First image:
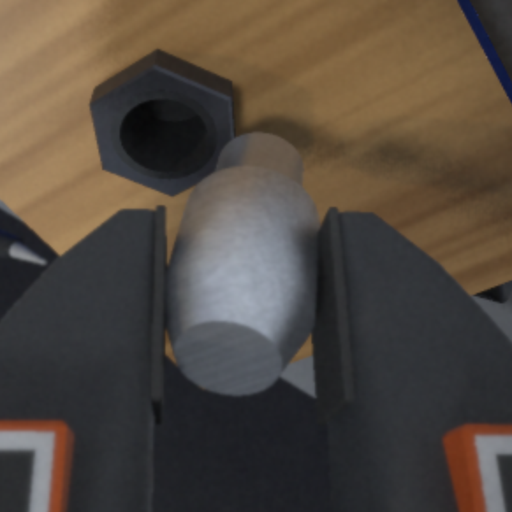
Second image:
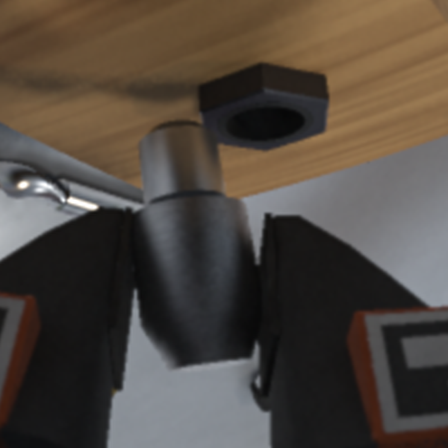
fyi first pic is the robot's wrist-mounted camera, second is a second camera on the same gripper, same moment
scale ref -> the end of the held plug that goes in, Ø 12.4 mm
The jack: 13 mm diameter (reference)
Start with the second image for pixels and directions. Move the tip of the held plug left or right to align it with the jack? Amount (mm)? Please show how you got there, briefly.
Leading end at (176, 131), jack at (265, 124)
Gap along the axis ≈ 2.0 mm
Pushed straight in, it lands at (175, 120)
Its miss has a component of 89.4 px left
Scale that way ≈ 6.25 px/mm
Offset = 89.4 / 6.25 = 14.3 mm
So: right, 14.3 mm
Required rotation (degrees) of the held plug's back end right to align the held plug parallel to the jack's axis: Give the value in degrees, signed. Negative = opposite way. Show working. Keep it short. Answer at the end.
Leading end at (176, 131)
30 mm back along its center line: (202, 317)
If it were straight, that would be at (178, 318)
The difference has a component of 23.5 px right
At about 7.17 px/mm, that's 23.5 / 7.17 = 3.3 mm
Its back end leans asin(3.3 / 30) = 6° that way, so its leading end points left
So: -6
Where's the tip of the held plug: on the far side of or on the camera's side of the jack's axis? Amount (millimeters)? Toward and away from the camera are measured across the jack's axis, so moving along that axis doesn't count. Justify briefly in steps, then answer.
The second image: leading end at (176, 131), jack at (265, 124)
The first image: leading end at (261, 161), jack at (163, 136)
Let g be the gap along the axis, d the offset away from the second image's camera, and s the offset to the right in the second image
s ≈ -14.3 mm
In the second image it looks 0.1 mm out along the axis: 0.9 g + 0.43 d + 0.03 s = 0.1
In the first image it looks 1.3 mm out along the axis: 0.57 g - 0.8 d + 0.16 s = 1.3
Solving: g = 2.0 mm, d = -3.0 mm
So: camera's side, 3.0 mm
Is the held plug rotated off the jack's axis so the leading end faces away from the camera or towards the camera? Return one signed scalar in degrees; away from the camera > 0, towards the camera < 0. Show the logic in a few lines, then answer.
If it were straight, the held plug would be seen about 65° from end-on
It's seen about 67° from end-on
Its back end leans 67 - 65 = 2° away from the camera, so its leading end points towards the camera
So: -2
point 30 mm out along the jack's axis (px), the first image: (139, 284)
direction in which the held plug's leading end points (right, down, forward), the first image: [0.17, -0.57, 0.80]
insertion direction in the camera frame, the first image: [0.06, -0.61, 0.79]
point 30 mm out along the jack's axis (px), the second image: (279, 304)
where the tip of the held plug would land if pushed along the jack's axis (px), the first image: (261, 153)
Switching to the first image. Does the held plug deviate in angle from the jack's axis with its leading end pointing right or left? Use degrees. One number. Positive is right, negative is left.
6
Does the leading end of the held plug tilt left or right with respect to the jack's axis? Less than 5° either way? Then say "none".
right
